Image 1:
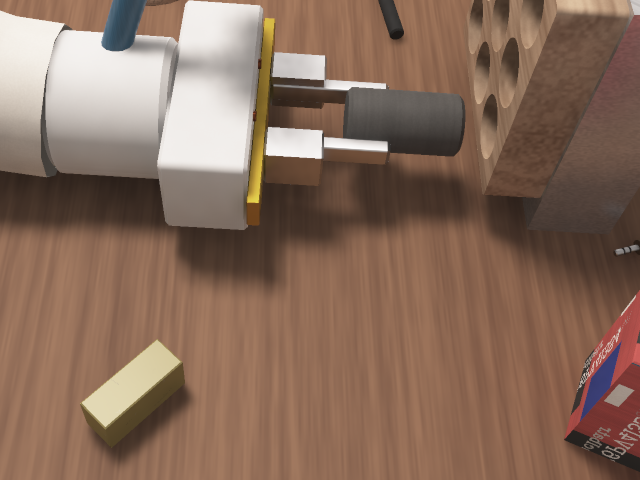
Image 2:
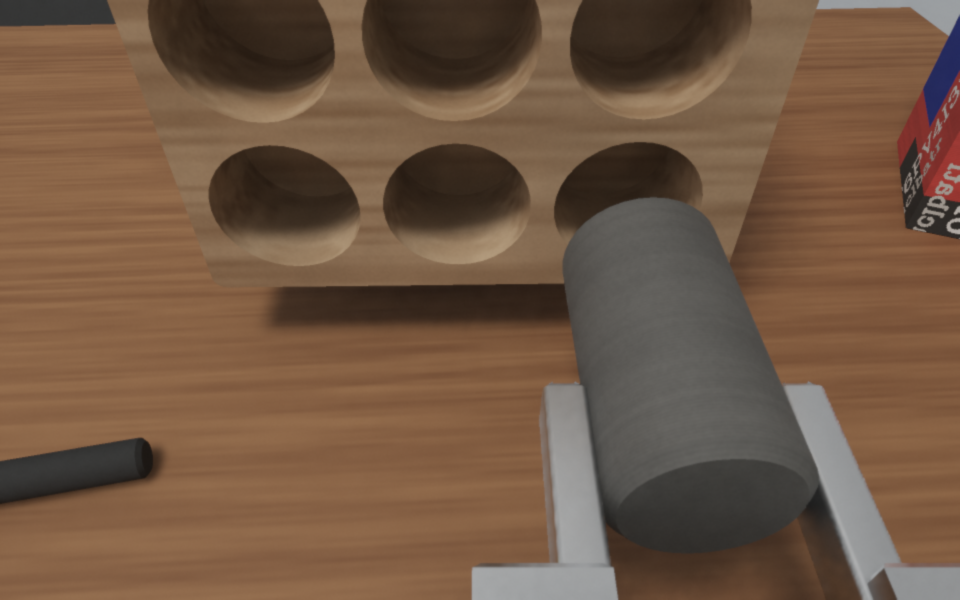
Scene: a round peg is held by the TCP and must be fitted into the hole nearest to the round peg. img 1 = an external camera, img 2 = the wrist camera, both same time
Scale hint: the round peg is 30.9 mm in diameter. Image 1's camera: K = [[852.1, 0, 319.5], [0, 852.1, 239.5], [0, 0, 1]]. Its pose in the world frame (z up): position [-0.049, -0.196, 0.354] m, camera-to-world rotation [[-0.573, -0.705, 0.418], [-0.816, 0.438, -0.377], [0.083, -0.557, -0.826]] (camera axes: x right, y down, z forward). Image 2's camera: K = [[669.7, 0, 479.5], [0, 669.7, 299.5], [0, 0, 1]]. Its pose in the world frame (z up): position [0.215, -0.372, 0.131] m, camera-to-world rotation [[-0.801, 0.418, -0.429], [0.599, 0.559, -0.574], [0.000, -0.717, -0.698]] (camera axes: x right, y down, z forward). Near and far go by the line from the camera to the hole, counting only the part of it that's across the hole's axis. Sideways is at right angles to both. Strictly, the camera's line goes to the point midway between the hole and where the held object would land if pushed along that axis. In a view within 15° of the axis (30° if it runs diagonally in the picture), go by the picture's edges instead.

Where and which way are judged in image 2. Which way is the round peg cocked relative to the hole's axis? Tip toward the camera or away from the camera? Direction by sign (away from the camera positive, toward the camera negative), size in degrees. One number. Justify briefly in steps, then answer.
Tip at [637, 254]
50 mm back along its center line: [699, 471]
If it were straight, that would be at [699, 471]
The difference has a component of 0.0 px toward the camera
At about 3.47 px/mm, that's 0.0 / 3.47 = 0.0 mm
Its rear end leans asin(0.0 / 50) = 0° that way
Answer: 0
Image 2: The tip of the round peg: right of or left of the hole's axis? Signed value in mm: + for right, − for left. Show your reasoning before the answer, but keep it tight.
Tip at [637, 254], hole at [627, 206]
Gap along the axis ≈ 14.7 mm
Pushed straight in, it lands at [624, 210]
Its miss has a component of 3.7 px left
Scale that way ≈ 4.73 px/mm
Offset = 3.7 / 4.73 = 0.8 mm
Answer: -0.8
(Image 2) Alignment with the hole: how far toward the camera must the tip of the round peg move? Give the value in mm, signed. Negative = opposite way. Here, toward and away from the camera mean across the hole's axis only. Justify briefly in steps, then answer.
Image 2: tip at [637, 254], hole at [627, 206]
Image 1: tip at [459, 125], hole at [488, 126]
Let g be the gap along the axis, d the offset away from image 2's camera, and s the offset to the right in image 2
s ≈ -0.8 mm
In image 2 it looks 9.8 mm out along the axis: 0.62 g + 0.78 d = 9.8
In image 1 it looks 14.5 mm out along the axis: 0.97 g + 0.11 d - 0.22 s = 14.5
Solving: g = 14.7 mm, d = 0.9 mm
Answer: 0.9
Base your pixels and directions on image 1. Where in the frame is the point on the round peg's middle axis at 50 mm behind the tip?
[358, 119]
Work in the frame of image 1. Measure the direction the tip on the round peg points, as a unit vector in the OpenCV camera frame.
[1.00, 0.06, 0.06]
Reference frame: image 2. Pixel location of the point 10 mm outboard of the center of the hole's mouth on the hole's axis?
[636, 235]
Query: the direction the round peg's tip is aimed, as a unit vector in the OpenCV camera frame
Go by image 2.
[-0.02, -0.70, 0.72]
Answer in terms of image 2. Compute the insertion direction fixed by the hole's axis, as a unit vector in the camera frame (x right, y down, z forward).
[-0.02, -0.70, 0.72]
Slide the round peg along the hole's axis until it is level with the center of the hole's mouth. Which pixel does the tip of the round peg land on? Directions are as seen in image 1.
[488, 127]
